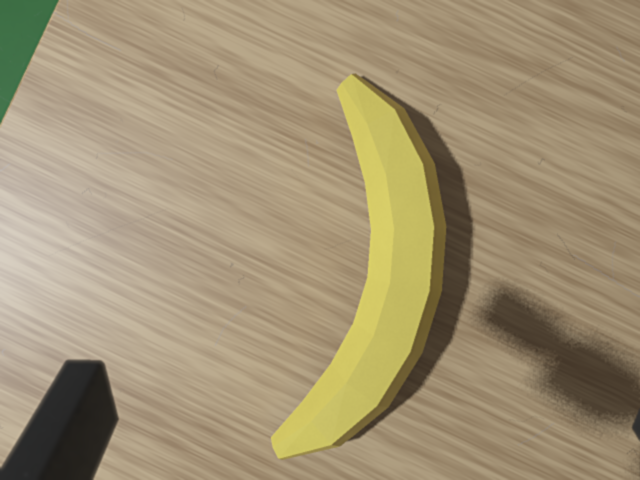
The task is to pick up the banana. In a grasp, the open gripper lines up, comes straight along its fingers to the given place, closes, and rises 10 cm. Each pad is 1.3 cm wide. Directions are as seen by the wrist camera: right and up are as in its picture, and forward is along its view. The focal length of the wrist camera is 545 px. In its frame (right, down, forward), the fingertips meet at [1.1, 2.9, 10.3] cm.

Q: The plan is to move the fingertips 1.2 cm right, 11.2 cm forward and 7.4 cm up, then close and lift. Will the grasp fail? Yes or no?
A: Yes

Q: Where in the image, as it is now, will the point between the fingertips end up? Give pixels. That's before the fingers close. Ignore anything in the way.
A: [377, 125]

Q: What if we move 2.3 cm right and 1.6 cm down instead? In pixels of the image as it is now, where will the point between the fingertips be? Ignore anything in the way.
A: [498, 477]

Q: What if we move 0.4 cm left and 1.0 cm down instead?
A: [352, 448]

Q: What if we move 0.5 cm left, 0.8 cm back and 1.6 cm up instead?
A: [350, 314]

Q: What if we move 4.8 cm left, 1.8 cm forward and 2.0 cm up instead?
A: [152, 279]

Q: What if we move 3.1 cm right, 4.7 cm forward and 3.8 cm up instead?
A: [470, 209]

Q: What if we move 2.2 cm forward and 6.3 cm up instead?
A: [366, 92]
